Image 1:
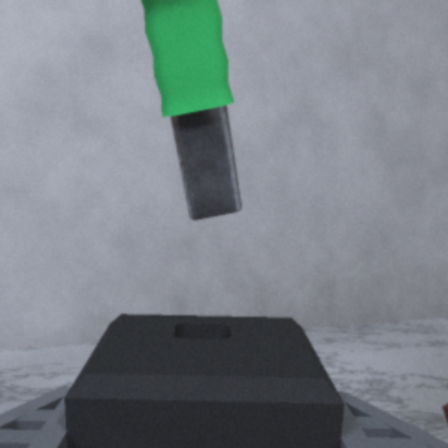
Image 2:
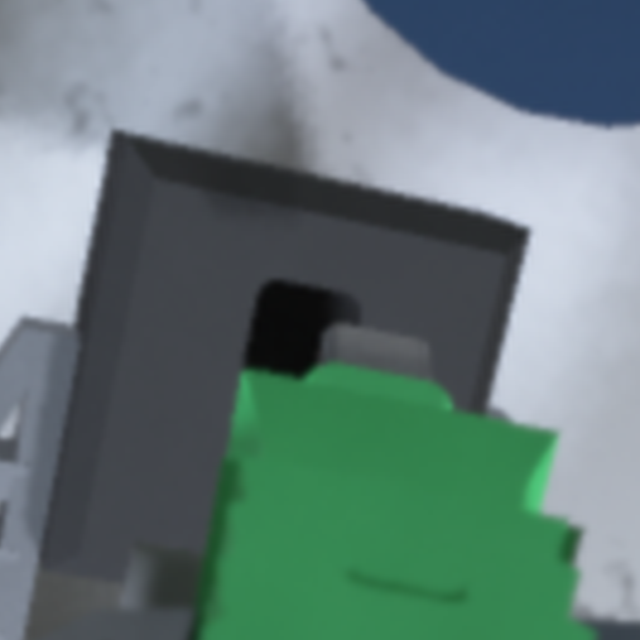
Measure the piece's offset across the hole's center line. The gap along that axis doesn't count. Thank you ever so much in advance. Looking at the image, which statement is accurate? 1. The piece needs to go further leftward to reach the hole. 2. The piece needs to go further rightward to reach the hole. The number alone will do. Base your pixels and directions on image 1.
1
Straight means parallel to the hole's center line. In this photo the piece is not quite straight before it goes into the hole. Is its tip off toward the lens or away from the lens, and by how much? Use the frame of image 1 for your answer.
Away from the lens, 9°
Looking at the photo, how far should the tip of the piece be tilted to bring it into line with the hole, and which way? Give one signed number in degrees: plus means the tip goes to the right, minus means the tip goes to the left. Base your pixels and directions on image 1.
-11°
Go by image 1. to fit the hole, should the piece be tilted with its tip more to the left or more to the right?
left
